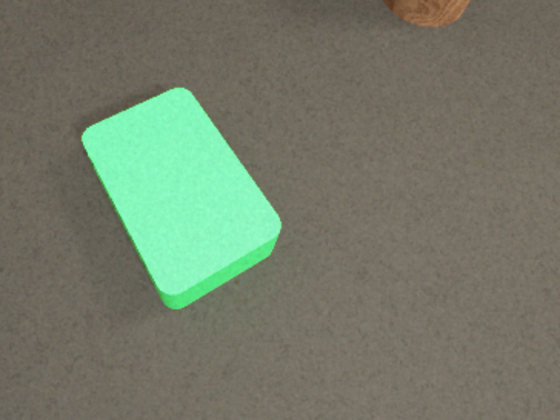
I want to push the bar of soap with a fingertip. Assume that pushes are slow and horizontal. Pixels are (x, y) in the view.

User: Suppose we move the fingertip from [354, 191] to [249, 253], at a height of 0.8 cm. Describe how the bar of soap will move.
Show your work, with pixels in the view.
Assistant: In the view, it goes mostly left.
The center of mass is at [177, 190]. Projected to the push's height, it's at [178, 194].
The push's line passes below the center of mass.
Pushing left, below the center of mass, turns it clockwise.
Answer: It slides, and turns clockwise by about 20° (seen from above).
